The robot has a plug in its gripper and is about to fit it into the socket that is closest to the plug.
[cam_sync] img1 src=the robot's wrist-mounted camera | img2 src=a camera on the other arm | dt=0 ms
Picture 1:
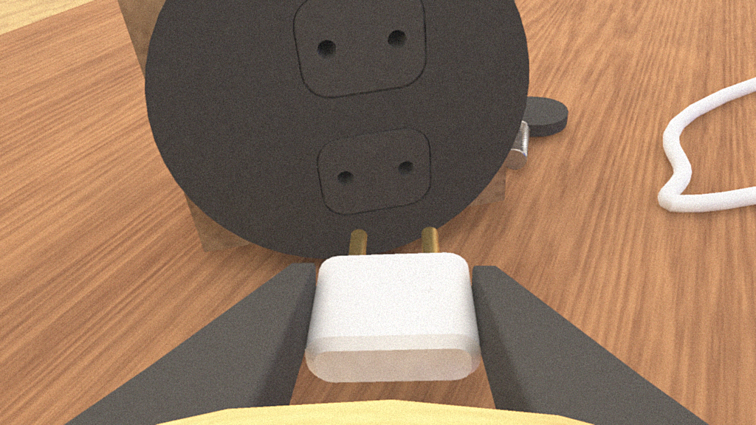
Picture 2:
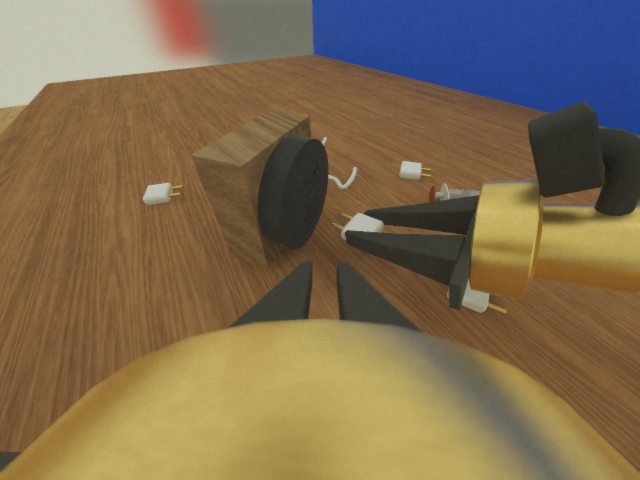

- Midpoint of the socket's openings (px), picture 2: (311, 211)
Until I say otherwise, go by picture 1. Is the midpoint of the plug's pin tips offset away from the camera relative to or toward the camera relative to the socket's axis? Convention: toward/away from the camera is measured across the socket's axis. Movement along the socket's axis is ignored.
Away
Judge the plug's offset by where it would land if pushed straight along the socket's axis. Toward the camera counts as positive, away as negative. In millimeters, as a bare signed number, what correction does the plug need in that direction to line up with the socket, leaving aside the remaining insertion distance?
2.0
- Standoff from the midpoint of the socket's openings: 28.3 mm
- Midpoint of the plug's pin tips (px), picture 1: (394, 233)
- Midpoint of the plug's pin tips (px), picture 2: (336, 219)
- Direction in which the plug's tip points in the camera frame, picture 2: [-0.82, -0.38, 0.42]
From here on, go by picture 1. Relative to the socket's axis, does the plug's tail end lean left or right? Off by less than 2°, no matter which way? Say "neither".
Left
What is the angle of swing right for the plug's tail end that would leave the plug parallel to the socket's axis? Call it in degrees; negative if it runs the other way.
11
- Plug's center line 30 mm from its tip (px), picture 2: (362, 229)
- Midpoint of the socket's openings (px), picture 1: (375, 173)
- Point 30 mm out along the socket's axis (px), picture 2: (338, 218)
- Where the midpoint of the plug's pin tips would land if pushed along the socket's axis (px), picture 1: (376, 179)
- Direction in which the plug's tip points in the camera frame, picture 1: [0.02, -0.58, 0.82]
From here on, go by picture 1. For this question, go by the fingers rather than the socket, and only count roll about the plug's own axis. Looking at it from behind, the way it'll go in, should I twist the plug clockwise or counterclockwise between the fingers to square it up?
clockwise
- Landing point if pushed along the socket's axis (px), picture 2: (311, 213)
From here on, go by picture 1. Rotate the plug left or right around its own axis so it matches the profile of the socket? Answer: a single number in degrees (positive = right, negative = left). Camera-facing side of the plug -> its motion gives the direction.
-1
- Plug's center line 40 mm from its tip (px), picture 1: (392, 347)
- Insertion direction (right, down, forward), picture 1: [-0.18, -0.57, 0.81]
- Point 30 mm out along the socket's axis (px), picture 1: (394, 231)
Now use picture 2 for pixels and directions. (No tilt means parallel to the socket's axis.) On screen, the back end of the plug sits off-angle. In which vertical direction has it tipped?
Down
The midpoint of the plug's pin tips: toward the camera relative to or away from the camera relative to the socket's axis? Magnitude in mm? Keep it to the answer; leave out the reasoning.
Away, 1.4 mm
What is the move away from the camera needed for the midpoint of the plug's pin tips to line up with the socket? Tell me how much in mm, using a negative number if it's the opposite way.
-1.4
